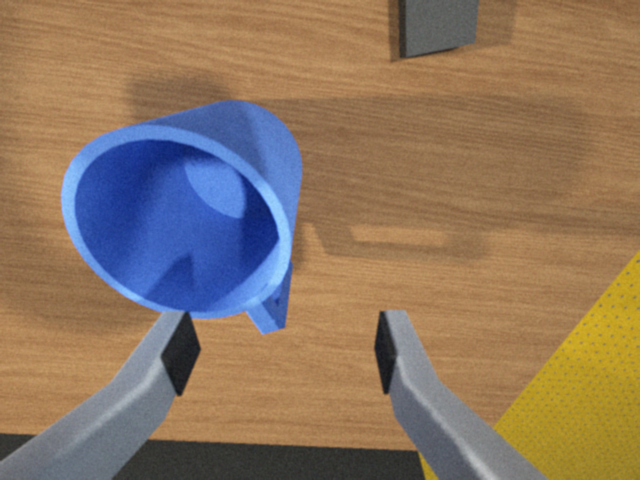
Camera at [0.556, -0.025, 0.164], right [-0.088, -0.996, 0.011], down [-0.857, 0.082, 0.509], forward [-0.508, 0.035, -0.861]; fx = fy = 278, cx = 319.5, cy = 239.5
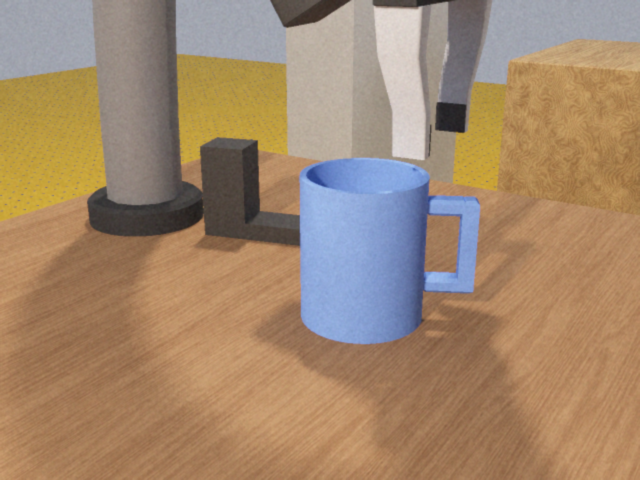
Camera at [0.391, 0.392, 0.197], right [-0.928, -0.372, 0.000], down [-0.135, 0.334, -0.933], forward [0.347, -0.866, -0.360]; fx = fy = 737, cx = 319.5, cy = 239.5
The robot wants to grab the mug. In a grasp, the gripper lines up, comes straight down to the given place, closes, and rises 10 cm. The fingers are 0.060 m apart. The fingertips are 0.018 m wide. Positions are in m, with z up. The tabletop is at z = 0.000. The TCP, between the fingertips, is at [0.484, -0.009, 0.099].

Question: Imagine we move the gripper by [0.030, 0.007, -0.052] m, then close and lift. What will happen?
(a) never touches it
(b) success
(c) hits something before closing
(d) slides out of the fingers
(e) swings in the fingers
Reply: b
